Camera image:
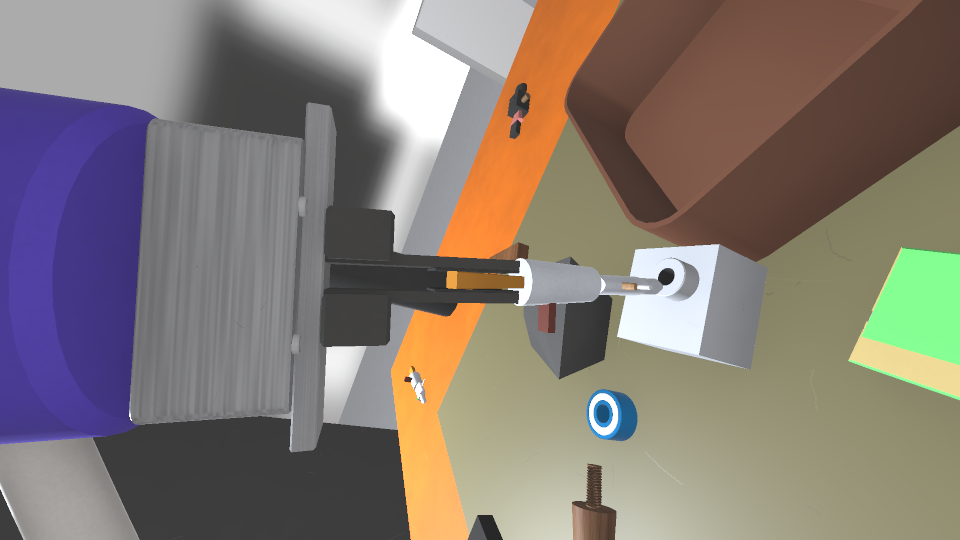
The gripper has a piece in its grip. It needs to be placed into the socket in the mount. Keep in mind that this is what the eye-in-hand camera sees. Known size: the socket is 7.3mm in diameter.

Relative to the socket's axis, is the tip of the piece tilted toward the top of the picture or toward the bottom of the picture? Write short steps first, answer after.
Tip at (659, 286)
50 mm back along its center line: (557, 283)
If it were straight, that would be at (562, 250)
The difference has a component of 32.2 px toward the bottom of the picture
At about 2.89 px/mm, that's 32.2 / 2.89 = 11.1 mm
Its tail end leans asin(11.1 / 50) = 13° that way, so its tip points toward the top of the picture
=> up

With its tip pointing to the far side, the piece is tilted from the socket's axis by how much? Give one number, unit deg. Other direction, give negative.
4

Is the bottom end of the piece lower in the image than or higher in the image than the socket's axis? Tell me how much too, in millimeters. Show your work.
Tip at (659, 286), socket at (666, 276)
Gap along the axis ≈ 2.9 mm
Pushed straight in, it lands at (664, 288)
Its miss has a component of 11.8 px toward the bottom of the picture
Scale that way ≈ 2.49 px/mm
Offset = 11.8 / 2.49 = 4.7 mm
=> lower, 4.7 mm

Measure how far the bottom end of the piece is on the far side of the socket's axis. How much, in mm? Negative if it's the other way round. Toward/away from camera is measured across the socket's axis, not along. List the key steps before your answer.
Tip at (659, 286), socket at (666, 276)
Gap along the axis ≈ 2.9 mm
Pushed straight in, it lands at (664, 288)
Its miss has a component of 3.6 px to the near side
Scale that way ≈ 2.08 px/mm
Offset = 3.6 / 2.08 = 1.7 mm
=> -1.7
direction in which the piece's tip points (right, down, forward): [0.91, 0.04, 0.42]
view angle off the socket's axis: 41 deg
